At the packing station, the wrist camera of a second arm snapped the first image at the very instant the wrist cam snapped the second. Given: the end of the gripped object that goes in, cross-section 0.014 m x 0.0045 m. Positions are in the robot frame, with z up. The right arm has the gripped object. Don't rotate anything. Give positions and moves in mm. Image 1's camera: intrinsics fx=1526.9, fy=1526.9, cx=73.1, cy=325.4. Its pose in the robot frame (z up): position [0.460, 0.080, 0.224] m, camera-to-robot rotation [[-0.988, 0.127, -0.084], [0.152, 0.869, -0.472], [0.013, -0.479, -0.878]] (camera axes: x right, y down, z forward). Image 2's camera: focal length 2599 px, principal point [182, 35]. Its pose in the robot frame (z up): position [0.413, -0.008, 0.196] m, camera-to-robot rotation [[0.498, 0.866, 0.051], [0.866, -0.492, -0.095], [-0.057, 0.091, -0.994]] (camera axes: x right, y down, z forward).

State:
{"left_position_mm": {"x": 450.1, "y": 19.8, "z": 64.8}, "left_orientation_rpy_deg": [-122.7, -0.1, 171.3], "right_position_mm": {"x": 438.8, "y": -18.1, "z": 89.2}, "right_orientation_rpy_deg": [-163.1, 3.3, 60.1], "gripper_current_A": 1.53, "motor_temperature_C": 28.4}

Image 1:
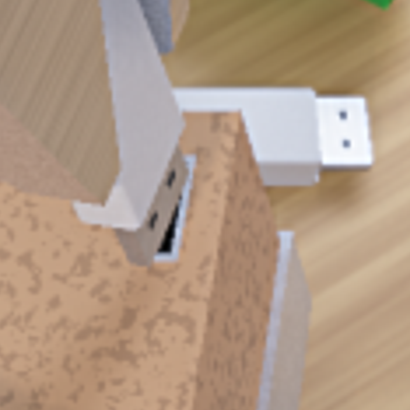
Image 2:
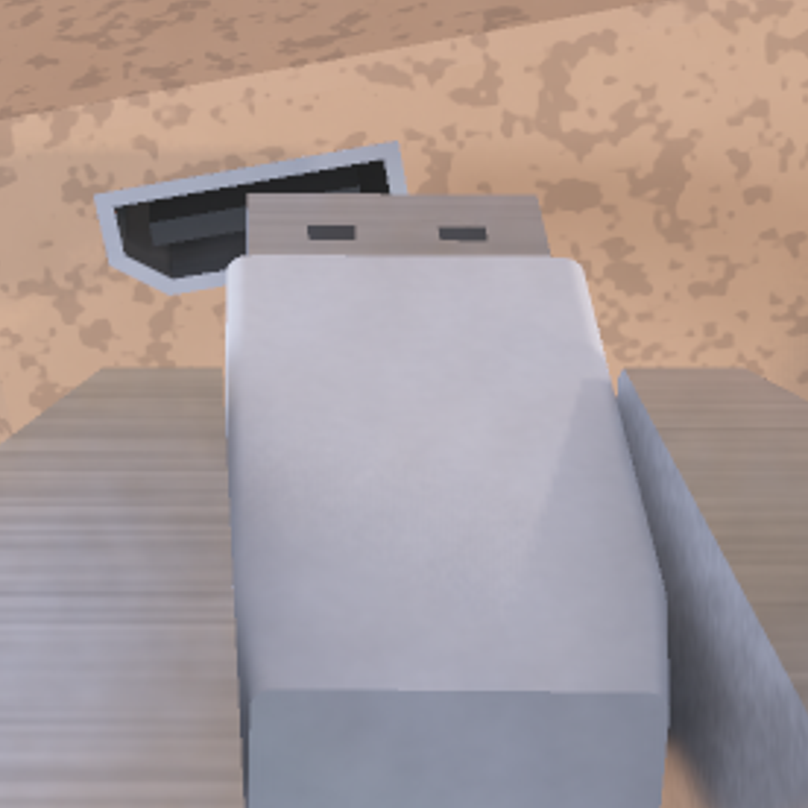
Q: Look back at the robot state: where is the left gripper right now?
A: {"x": 450.1, "y": 19.8, "z": 64.8}
